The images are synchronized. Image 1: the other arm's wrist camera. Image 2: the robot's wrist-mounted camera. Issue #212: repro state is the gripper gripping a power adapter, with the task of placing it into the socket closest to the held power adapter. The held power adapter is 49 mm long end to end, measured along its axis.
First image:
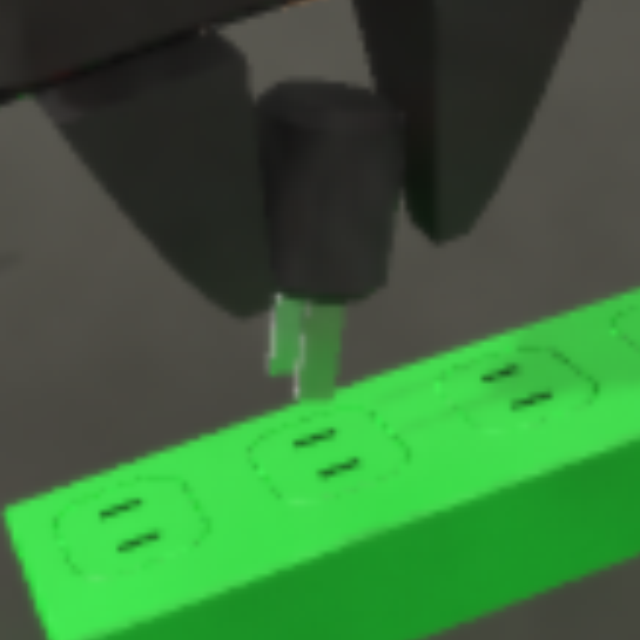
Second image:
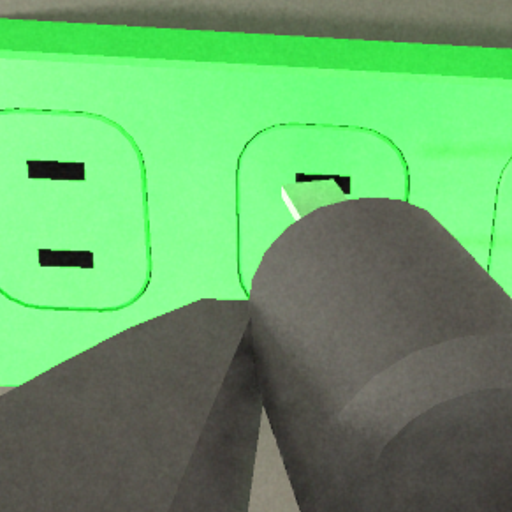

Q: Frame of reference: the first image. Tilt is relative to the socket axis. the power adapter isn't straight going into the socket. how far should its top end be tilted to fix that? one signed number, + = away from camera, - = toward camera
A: -3°

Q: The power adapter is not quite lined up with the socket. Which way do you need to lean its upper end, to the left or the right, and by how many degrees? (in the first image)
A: To the left, 18°

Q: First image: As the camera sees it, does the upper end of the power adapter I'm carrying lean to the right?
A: Yes

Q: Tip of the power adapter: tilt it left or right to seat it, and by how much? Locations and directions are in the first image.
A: Right by 18°

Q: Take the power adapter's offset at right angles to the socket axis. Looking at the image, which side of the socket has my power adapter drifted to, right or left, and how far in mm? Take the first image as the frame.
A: Left, 2 mm

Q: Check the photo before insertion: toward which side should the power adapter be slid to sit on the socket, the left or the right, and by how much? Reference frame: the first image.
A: The right, 2 mm

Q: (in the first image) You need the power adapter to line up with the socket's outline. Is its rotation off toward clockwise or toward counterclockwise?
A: It's off toward counterclockwise.

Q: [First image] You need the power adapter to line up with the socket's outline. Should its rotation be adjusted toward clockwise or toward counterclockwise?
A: It should be adjusted toward clockwise.

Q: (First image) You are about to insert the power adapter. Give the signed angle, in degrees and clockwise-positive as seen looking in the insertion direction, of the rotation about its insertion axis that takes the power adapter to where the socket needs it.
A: +2°

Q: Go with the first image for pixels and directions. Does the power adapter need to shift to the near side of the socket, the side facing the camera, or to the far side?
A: near
